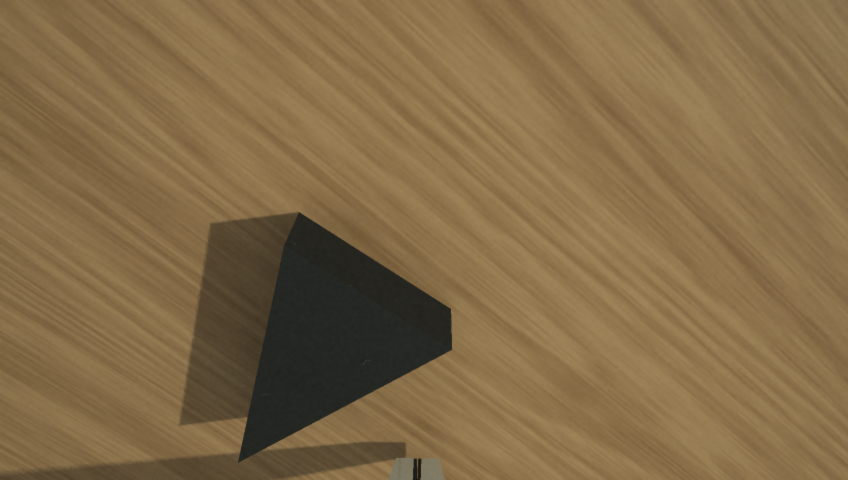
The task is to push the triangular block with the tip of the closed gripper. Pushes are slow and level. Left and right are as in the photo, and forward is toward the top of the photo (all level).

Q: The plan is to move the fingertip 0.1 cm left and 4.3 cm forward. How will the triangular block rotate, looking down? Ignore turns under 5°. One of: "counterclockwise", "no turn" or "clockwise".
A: counterclockwise

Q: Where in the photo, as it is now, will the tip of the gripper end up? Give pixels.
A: (413, 291)

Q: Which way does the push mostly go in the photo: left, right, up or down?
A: up
